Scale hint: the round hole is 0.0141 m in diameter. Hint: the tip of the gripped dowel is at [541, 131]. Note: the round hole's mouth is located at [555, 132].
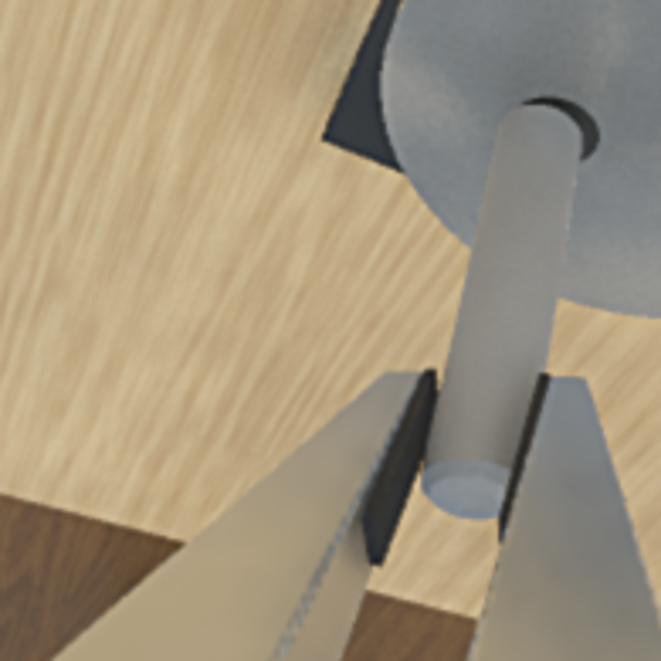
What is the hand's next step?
Move the gripped dowel 2.0 mm to the right and 0.9 mm away from the viewer. Then push it straight in.
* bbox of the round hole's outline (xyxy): [509, 96, 599, 165]
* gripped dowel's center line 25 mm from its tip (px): [520, 243]
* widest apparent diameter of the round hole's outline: 91 px
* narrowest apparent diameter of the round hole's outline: 67 px
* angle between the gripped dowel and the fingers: 18°
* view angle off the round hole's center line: 41°
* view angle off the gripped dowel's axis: 41°
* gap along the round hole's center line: 1.4 mm
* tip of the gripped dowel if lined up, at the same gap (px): [553, 137]
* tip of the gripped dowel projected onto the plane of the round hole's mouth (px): [542, 125]
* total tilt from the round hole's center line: 0°
